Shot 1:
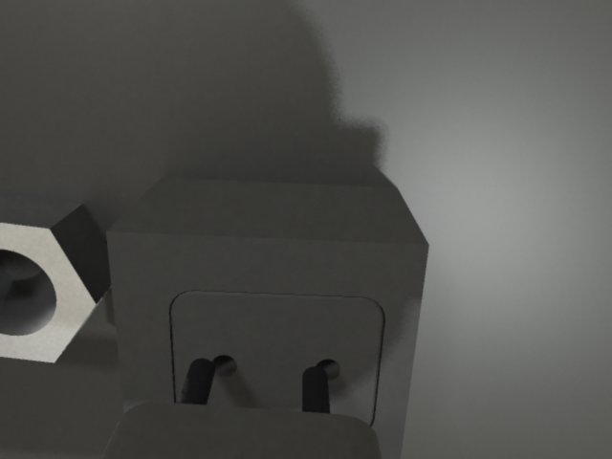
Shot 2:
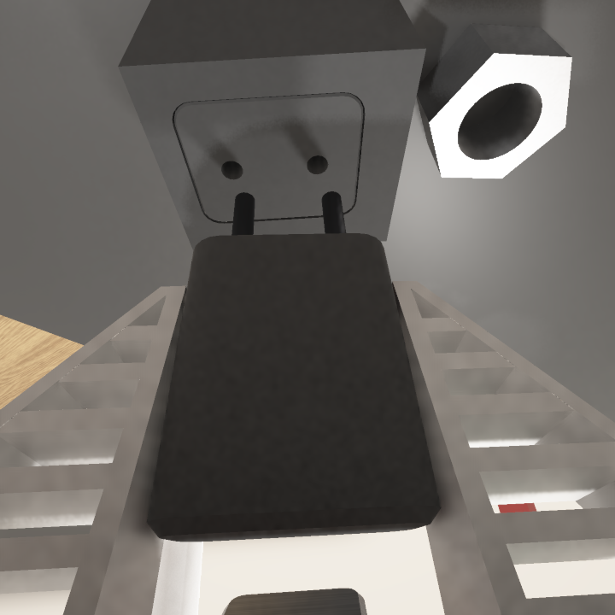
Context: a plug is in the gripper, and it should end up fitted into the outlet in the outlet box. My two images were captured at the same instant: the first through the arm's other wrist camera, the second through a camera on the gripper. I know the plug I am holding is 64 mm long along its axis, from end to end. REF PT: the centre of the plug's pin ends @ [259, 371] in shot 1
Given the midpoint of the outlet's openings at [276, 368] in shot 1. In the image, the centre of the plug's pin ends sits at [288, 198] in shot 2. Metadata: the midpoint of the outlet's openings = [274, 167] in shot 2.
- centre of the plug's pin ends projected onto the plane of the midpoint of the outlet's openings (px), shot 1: [262, 350]
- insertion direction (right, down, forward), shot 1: [0.00, -0.35, 0.94]
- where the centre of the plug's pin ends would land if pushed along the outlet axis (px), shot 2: [287, 180]
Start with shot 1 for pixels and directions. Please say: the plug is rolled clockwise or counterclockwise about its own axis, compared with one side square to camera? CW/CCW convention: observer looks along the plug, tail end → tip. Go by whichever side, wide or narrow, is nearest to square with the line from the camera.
counterclockwise
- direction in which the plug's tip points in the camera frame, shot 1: [-0.01, -0.35, 0.93]
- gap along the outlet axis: 6 mm
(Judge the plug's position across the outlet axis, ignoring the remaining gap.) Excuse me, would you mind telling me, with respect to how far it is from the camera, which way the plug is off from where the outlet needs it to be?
Too near the camera
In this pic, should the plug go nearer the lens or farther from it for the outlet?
Farther
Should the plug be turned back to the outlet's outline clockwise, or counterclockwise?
counterclockwise
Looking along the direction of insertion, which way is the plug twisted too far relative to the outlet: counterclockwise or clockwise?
clockwise
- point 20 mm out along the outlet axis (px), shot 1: [267, 448]
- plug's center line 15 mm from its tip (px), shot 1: [251, 434]
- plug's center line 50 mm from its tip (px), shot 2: [294, 425]
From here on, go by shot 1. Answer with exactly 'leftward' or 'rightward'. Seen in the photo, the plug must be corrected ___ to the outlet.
rightward
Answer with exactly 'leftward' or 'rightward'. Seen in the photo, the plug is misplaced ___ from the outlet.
leftward
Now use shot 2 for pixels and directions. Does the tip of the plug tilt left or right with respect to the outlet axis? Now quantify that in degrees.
right, 1°
